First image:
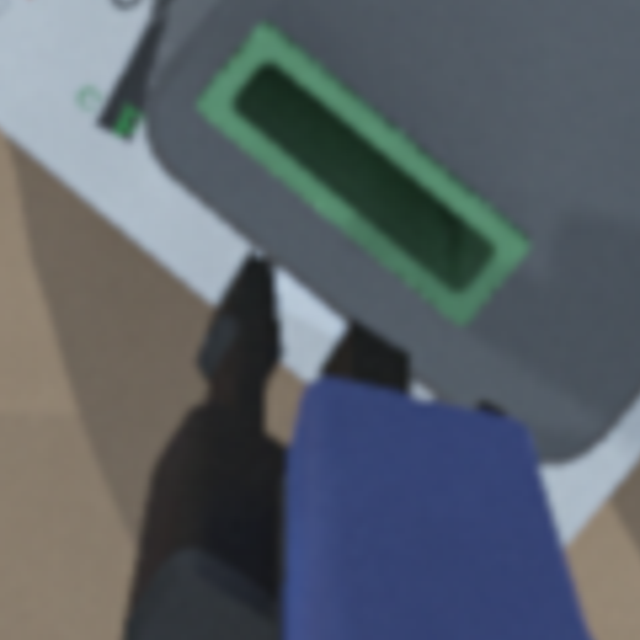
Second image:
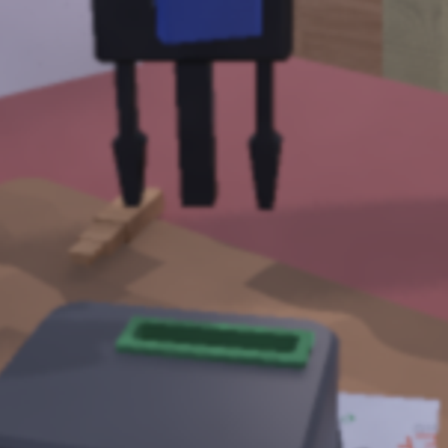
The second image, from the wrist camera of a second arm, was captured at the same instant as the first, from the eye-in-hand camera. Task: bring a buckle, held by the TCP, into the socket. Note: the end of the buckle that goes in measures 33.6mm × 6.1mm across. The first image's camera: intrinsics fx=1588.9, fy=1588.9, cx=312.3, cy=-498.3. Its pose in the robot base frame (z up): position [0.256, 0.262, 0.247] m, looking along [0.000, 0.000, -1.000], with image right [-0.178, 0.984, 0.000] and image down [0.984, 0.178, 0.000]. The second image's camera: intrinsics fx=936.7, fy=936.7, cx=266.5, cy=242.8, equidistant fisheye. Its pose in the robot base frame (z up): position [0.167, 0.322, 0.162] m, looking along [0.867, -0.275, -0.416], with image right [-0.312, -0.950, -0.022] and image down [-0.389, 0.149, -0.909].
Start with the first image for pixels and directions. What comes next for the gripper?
Roll the buckle 7° clockwise, as seen from its tail end. Shift the buckle 1.2 mm right and 5.8 mm closer to the camera. Then slide it straight in.
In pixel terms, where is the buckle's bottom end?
[363, 358]
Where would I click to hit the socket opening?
[363, 177]
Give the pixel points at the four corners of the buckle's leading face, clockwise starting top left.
[249, 248], [511, 415], [478, 468], [216, 301]
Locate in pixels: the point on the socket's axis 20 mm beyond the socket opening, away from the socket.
[369, 259]
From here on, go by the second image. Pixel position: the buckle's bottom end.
[199, 203]
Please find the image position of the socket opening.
[214, 337]
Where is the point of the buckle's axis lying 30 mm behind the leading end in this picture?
[193, 57]
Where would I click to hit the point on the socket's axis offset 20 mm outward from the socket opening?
[209, 250]
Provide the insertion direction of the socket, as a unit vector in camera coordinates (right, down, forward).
[0.02, 0.91, 0.42]
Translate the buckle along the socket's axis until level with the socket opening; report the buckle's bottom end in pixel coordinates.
[206, 324]
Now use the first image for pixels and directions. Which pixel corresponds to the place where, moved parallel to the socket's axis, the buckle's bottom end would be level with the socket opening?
[356, 227]
